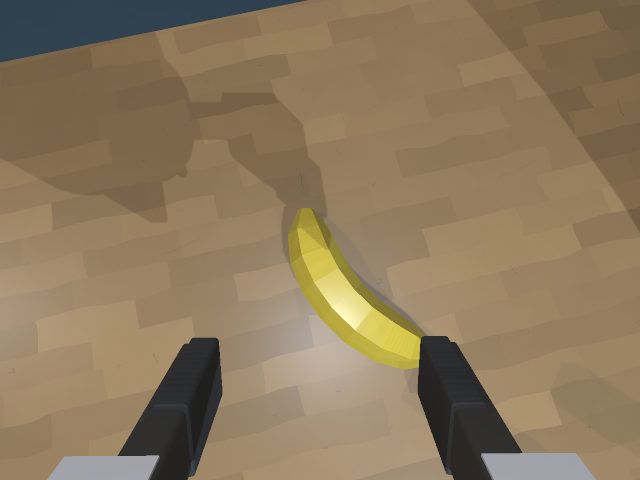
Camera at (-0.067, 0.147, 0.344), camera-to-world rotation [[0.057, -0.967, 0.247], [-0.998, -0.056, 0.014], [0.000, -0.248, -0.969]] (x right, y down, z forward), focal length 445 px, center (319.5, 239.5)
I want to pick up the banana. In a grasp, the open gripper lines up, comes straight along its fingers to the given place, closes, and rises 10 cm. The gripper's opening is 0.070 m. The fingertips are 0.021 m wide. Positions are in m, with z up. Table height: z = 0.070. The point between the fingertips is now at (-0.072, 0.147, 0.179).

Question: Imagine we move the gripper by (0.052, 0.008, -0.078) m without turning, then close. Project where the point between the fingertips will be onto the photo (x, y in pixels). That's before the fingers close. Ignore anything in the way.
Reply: (311, 263)

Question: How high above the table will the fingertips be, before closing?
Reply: 0.031 m

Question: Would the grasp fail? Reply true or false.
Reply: true

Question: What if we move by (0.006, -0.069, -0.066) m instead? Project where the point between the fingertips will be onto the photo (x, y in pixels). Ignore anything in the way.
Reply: (458, 358)

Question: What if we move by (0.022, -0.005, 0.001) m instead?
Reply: (337, 303)

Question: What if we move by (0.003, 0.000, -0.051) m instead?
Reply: (320, 356)

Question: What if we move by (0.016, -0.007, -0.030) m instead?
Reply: (339, 326)
